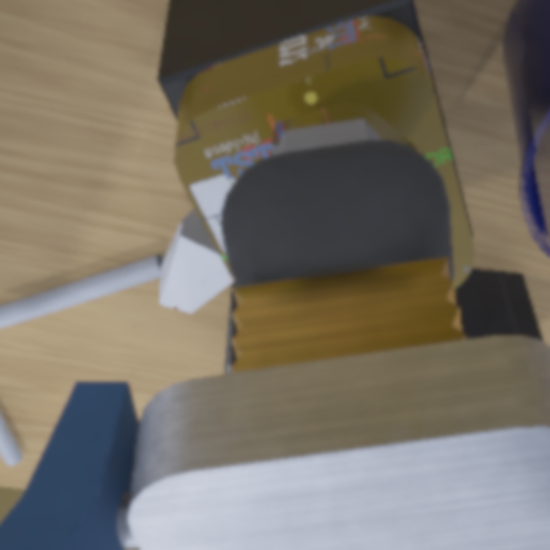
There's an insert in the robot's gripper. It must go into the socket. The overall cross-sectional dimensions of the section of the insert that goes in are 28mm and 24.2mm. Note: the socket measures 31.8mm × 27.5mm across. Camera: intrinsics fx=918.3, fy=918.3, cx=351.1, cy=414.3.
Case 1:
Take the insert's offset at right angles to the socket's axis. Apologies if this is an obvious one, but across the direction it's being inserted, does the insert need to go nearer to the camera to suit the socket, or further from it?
further
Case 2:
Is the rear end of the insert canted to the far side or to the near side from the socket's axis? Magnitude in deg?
0.0 degrees
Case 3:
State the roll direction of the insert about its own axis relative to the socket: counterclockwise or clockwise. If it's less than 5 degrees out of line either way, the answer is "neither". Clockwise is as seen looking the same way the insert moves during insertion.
clockwise
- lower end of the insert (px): (333, 181)
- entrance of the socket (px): (338, 172)
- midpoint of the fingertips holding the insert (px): (356, 422)
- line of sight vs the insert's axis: 33.2 degrees
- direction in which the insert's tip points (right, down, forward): [-0.07, -0.73, 0.68]
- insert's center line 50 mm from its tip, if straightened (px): (352, 374)
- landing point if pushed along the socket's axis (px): (330, 148)
